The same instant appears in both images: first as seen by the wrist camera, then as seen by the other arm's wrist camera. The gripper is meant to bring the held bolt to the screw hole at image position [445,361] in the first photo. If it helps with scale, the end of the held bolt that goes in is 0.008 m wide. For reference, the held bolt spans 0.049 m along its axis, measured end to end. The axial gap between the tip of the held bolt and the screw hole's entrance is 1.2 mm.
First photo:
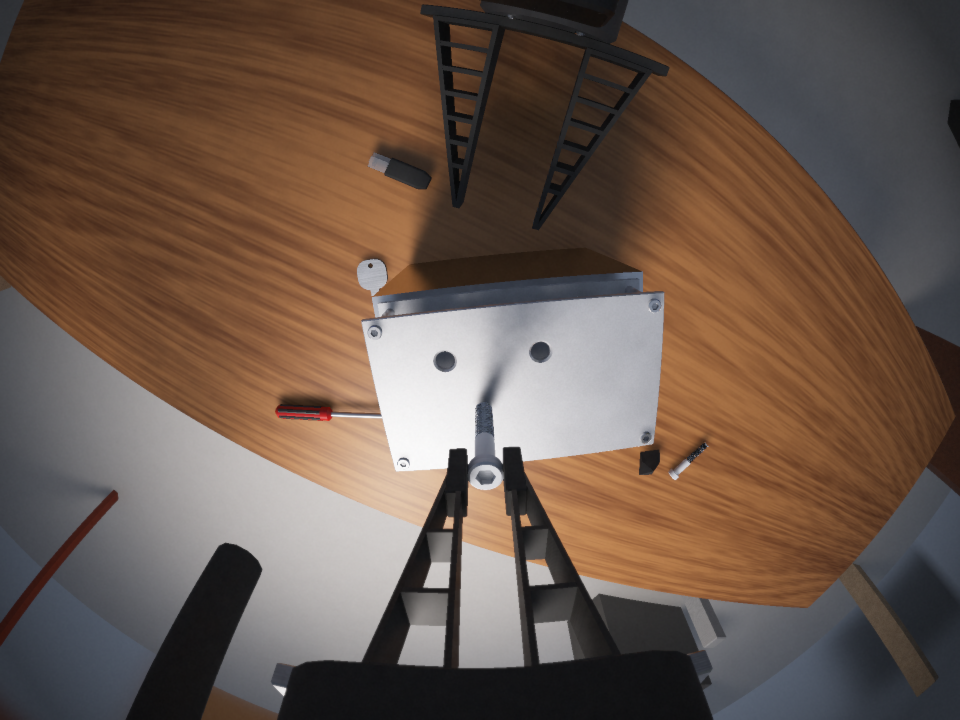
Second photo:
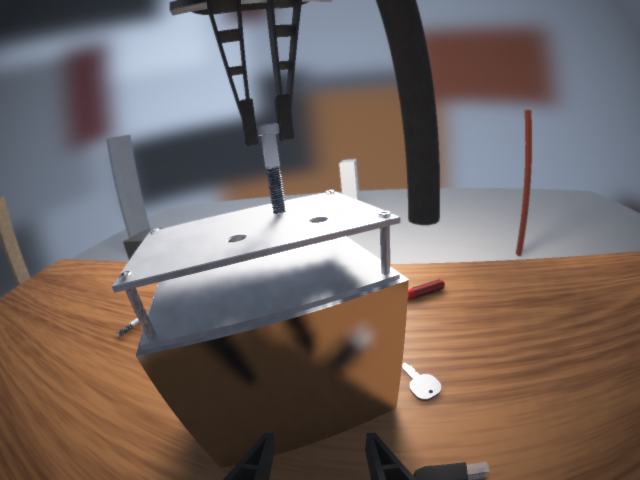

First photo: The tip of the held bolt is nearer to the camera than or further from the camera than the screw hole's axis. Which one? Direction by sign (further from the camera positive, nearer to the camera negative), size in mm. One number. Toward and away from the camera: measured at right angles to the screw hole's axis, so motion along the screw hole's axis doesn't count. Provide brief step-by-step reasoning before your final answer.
The first photo: tip at (483, 409), screw hole at (445, 361)
The second photo: tip at (279, 212), screw hole at (318, 219)
Let g be the gap along the axis, d the offset away from the first photo's camera, and s the offset to the right in the first photo
s ≈ 18.2 mm
In the first photo it looks 17.7 mm out along the axis: 0.38 g + 0.92 d - 0.13 s = 17.7
In the second photo it looks 6.6 mm out along the axis: 0.96 g + 0.29 d - 0.04 s = 6.6
Solving: g = 1.2 mm, d = 21.3 mm
=> 21.3
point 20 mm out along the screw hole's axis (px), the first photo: (441, 380)
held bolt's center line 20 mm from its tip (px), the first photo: (484, 433)
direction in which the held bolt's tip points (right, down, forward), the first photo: [-0.01, -0.37, 0.93]
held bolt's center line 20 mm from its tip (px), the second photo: (274, 177)
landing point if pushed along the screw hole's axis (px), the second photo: (279, 214)
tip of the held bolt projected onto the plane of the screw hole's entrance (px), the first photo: (483, 408)
